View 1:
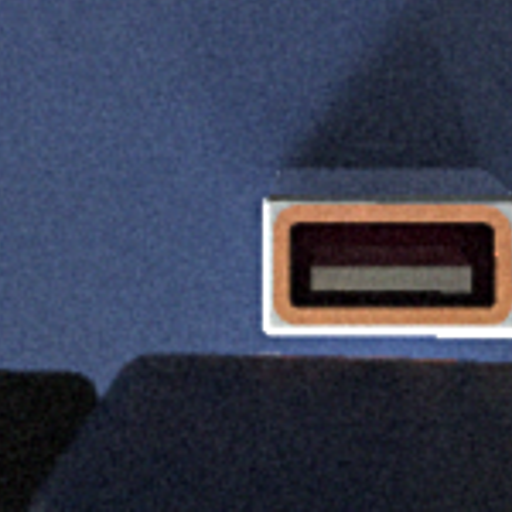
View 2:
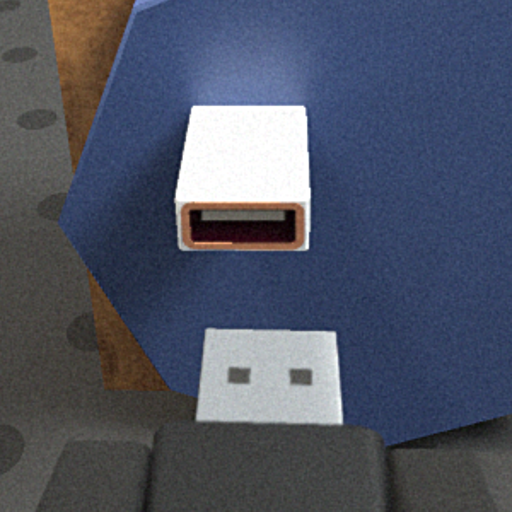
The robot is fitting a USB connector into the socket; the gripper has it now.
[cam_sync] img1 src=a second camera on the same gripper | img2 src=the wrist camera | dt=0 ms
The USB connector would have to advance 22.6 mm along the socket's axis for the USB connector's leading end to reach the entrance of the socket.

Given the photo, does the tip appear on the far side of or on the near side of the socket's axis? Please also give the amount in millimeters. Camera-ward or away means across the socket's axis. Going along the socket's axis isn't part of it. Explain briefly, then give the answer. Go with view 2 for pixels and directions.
Tip at [270, 346], socket at [242, 225]
Gap along the axis ≈ 22.6 mm
Pushed straight in, it lands at [272, 201]
Its miss has a component of 25.6 px to the near side
Scale that way ≈ 6.94 px/mm
Offset = 25.6 / 6.94 = 3.7 mm
So: near side, 3.7 mm
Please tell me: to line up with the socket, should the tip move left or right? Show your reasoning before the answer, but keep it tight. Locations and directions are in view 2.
Tip at [270, 346], socket at [242, 225]
Gap along the axis ≈ 22.6 mm
Pushed straight in, it lands at [272, 201]
Its miss has a component of 28.9 px right
Scale that way ≈ 8.6 px/mm
Offset = 28.9 / 8.6 = 3.4 mm
So: left
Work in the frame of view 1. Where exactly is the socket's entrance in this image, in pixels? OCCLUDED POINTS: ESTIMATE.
[392, 265]
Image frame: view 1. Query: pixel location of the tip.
[332, 404]
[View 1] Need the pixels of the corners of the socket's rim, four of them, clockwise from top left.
[288, 221], [495, 222], [496, 309], [288, 308]
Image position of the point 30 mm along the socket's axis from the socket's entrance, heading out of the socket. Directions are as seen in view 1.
[413, 354]
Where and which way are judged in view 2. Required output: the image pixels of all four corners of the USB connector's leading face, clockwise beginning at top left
[205, 326], [336, 329], [334, 365], [206, 362]
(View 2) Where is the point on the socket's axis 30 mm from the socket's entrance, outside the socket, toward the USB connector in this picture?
[229, 438]
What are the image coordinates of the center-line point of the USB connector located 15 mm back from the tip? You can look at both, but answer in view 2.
[268, 489]
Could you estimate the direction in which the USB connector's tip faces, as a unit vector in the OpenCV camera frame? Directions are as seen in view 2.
[0.03, -0.49, 0.87]
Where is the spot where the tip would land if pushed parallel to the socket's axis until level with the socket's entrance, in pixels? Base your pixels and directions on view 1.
[333, 326]
